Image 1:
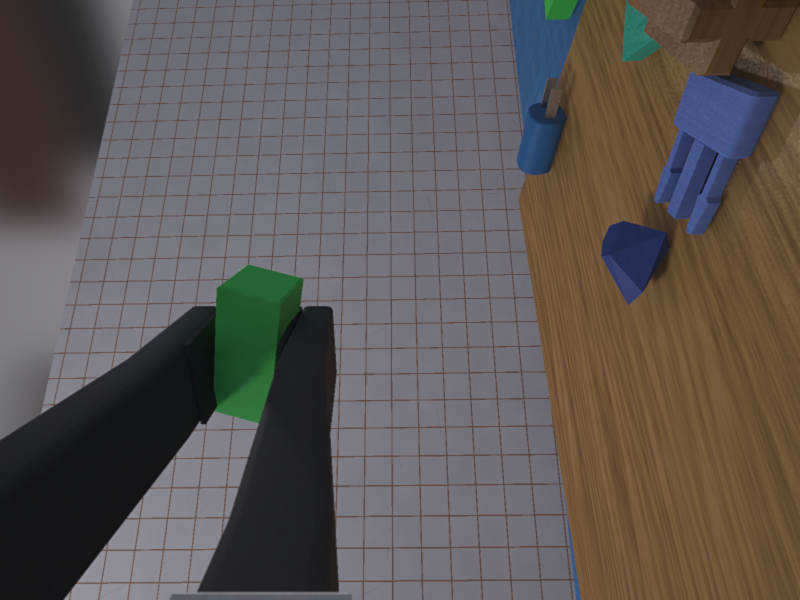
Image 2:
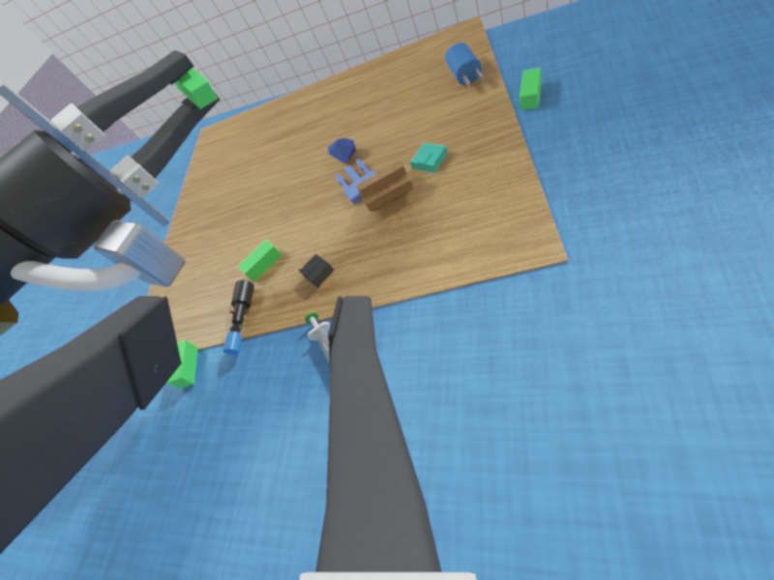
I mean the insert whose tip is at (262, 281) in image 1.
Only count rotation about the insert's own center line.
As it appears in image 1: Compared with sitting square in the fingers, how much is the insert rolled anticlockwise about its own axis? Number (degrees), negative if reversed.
-8.5
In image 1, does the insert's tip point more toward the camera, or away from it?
toward
